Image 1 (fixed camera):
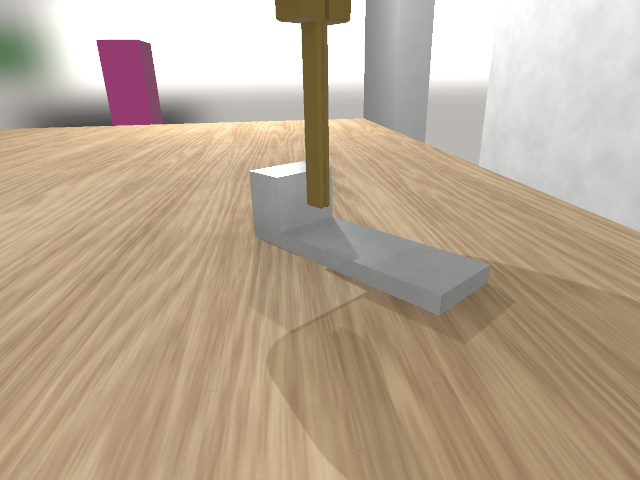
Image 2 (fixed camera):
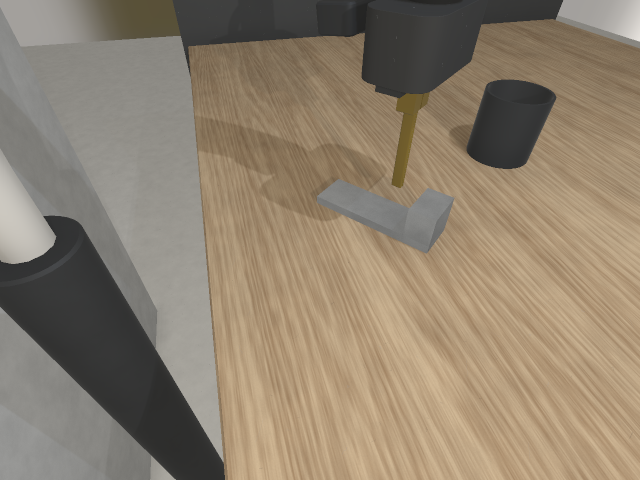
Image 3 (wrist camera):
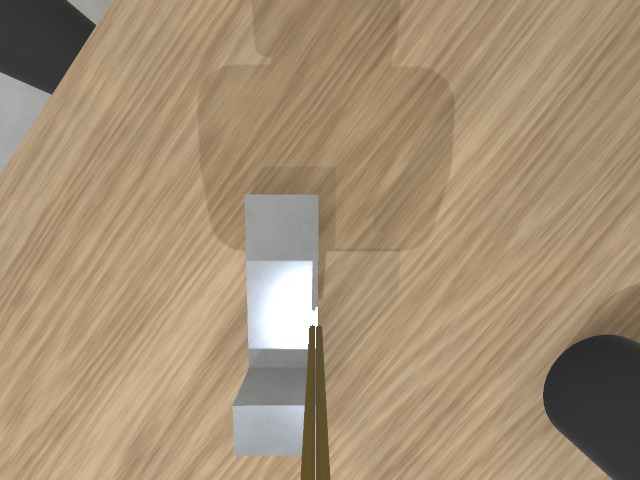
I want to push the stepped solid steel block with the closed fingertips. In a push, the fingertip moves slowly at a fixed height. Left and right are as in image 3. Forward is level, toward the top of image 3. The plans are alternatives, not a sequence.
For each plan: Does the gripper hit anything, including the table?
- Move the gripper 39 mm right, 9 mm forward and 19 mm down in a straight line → No.
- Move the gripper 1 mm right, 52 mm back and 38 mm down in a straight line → Yes.
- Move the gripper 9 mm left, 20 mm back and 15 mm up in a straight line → No.
